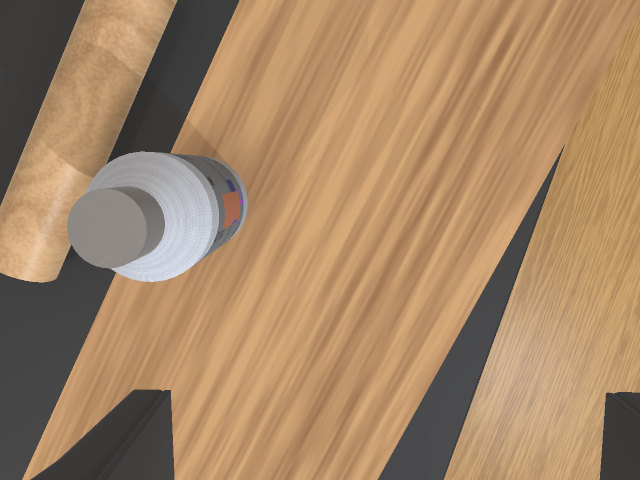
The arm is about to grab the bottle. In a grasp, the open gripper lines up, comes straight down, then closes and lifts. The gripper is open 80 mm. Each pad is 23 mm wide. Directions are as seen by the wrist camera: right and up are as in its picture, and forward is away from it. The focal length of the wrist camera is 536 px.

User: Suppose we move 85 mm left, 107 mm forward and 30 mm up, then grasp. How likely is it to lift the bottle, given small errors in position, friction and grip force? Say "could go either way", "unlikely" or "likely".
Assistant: could go either way
